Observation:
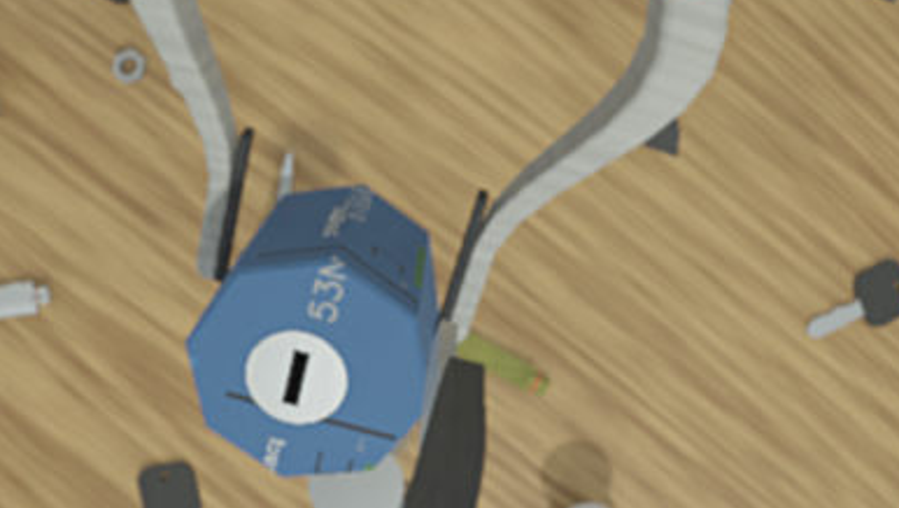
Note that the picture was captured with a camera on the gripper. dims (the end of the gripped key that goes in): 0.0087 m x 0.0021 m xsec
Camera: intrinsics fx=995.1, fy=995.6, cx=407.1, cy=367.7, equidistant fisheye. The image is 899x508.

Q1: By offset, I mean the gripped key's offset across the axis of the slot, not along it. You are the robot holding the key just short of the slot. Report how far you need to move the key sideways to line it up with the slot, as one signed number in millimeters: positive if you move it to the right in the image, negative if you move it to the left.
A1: -18.4 mm
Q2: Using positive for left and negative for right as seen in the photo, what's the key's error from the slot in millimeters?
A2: -18.4 mm
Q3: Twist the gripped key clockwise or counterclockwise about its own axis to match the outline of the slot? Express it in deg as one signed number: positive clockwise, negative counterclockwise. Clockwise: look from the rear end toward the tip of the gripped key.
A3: 1
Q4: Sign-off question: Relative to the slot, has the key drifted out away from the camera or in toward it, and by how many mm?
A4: In toward the camera, 16.3 mm
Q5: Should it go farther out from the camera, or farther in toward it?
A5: Farther out from the camera, 16.3 mm.
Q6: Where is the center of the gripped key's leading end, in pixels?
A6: [443, 337]
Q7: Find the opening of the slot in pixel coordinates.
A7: [295, 378]
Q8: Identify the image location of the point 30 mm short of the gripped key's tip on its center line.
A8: [434, 458]
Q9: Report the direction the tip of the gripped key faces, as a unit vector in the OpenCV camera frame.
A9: [0.06, -0.44, 0.90]
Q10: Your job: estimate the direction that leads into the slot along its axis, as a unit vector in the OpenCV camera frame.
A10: [0.06, -0.44, 0.90]
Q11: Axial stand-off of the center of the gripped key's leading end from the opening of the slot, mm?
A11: 10.4 mm
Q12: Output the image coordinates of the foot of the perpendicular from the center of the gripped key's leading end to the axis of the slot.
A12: [283, 412]
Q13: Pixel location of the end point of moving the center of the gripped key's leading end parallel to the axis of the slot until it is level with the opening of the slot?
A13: [445, 306]
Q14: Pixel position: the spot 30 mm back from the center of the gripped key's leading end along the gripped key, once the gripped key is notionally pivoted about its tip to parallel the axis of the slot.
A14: [434, 458]
